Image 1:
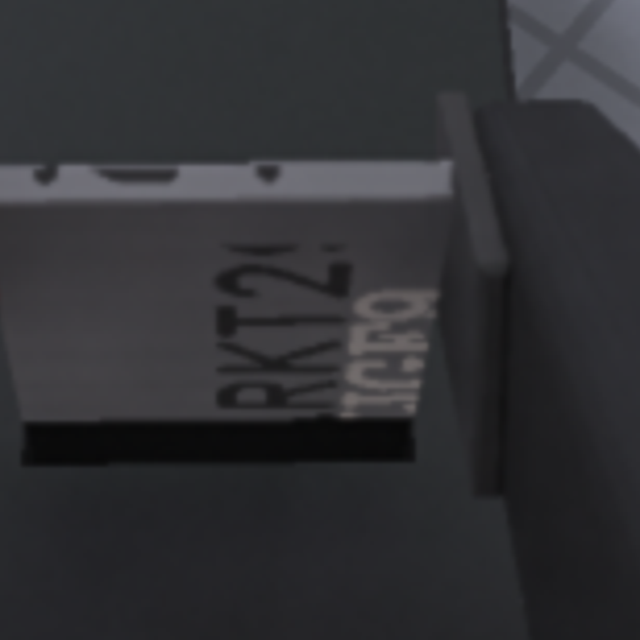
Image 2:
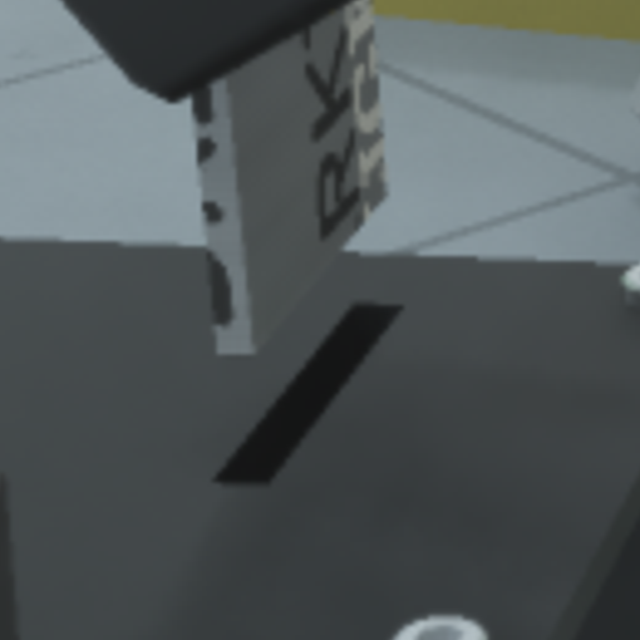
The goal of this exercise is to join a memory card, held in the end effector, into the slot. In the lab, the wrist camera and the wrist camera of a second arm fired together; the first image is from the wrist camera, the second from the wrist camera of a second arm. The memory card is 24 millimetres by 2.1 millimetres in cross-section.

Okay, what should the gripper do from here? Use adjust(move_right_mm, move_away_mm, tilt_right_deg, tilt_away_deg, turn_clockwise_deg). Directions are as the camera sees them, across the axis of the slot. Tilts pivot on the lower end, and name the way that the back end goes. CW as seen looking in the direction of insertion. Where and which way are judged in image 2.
adjust(-0.3, 0.1, 0, 0, 0)
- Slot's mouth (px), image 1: [218, 438]
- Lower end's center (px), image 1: [217, 403]
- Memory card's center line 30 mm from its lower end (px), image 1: [215, 198]
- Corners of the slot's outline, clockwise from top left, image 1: [23, 415], [412, 411], [416, 462], [21, 466]
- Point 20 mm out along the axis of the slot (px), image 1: [216, 321]
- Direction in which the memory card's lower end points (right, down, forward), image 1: [0.01, 0.57, 0.82]
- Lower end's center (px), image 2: [307, 273]
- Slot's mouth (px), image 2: [313, 389]
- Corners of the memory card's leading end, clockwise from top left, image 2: [355, 196], [388, 198], [253, 358], [217, 356]
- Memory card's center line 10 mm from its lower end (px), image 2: [292, 112]
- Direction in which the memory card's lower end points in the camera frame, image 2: [0.05, 0.95, 0.31]
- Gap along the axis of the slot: 7.4 mm
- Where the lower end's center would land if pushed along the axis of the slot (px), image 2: [318, 389]
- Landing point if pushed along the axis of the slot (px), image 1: [218, 443]
